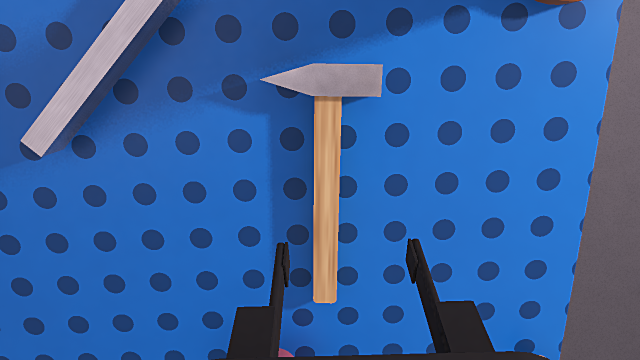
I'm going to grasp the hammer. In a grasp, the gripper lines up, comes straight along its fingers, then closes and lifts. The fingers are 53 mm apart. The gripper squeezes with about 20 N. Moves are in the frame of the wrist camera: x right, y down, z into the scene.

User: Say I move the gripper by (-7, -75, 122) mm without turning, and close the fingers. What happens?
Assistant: It's held firmly, and lifts cleanly.
